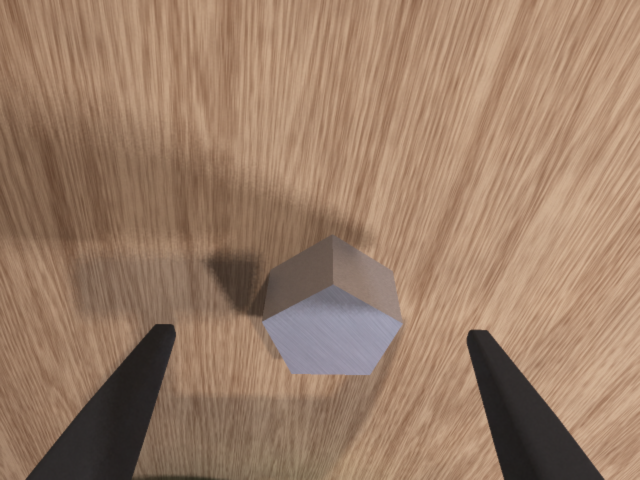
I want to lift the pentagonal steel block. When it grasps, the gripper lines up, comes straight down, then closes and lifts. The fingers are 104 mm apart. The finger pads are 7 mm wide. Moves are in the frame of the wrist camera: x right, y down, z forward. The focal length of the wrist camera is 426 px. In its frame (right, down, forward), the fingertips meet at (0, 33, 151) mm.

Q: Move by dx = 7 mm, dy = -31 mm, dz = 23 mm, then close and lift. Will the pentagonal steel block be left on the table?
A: Yes
